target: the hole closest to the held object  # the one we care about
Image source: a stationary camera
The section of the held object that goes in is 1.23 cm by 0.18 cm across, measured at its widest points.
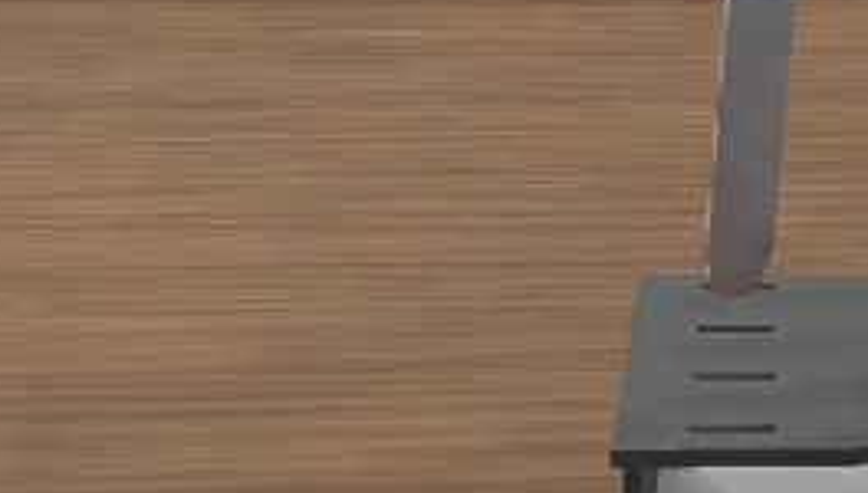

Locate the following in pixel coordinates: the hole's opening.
[732, 428]

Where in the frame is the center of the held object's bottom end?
[734, 295]

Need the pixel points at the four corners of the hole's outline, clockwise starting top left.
[691, 426], [772, 425], [772, 430], [691, 431]

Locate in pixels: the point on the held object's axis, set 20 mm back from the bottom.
[744, 182]

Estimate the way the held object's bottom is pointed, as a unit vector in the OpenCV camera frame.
[-0.12, 0.97, 0.21]

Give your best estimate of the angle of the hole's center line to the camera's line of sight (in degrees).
74.0°

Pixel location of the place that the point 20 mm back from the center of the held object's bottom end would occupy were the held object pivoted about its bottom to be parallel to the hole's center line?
[735, 180]

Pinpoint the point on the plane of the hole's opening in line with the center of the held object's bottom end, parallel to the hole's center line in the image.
[732, 420]

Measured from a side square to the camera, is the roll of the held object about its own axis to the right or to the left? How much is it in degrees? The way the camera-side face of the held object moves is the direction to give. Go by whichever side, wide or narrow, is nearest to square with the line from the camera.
Right, 27.6°

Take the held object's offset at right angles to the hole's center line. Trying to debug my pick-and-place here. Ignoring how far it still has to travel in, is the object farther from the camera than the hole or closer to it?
Farther

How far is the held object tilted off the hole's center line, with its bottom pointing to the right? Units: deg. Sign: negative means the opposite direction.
-4.2

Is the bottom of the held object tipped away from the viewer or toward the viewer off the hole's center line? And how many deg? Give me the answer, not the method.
Away, 4.9°

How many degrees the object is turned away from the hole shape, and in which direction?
26.8° counterclockwise
